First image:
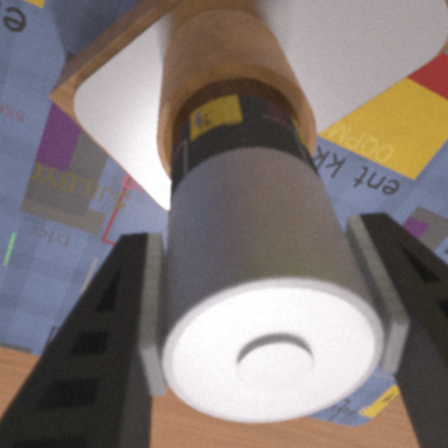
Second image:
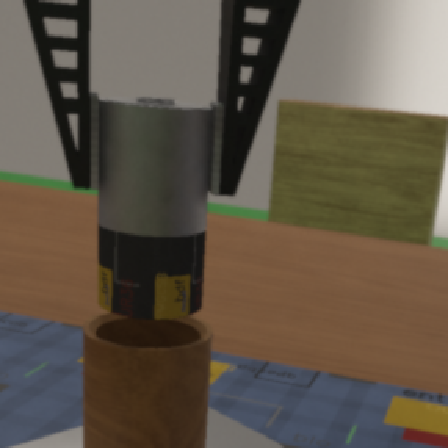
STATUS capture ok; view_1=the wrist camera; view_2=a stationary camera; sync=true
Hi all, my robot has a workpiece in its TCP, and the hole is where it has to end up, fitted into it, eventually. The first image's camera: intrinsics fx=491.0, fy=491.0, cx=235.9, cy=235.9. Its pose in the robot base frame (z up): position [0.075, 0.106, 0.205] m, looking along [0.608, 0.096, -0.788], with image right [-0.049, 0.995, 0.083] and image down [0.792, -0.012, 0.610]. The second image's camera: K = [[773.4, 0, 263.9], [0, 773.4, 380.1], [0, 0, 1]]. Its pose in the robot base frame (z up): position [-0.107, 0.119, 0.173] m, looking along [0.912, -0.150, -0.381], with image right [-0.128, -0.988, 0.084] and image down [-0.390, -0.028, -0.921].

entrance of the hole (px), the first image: [237, 144]
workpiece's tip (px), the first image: [238, 159]
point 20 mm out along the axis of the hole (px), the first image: [244, 185]
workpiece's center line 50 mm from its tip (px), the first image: [264, 307]
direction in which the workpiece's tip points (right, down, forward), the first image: [-0.08, -0.61, 0.79]
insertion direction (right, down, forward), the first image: [-0.08, -0.61, 0.79]
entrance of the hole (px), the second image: [148, 327]
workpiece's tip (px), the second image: [150, 303]
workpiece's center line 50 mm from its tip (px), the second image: [155, 141]
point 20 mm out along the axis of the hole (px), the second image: [150, 267]
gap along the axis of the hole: 8.0 mm
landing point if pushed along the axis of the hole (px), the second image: [149, 327]
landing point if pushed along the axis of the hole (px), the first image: [236, 144]
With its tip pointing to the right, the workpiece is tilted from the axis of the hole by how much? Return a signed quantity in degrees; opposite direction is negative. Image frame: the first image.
0
